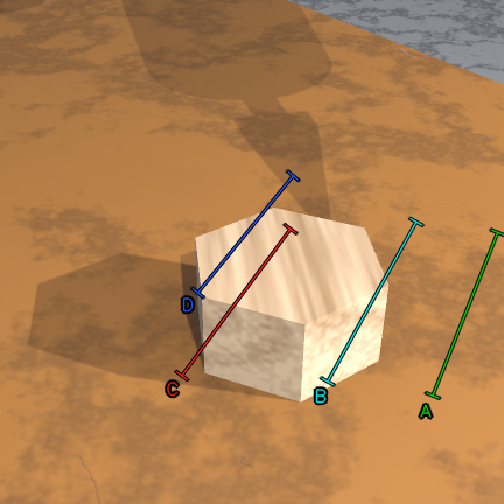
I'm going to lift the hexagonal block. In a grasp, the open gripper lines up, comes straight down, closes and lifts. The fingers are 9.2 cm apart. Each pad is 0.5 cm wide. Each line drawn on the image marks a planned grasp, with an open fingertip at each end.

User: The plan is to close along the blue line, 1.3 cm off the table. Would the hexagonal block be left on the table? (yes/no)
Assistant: yes
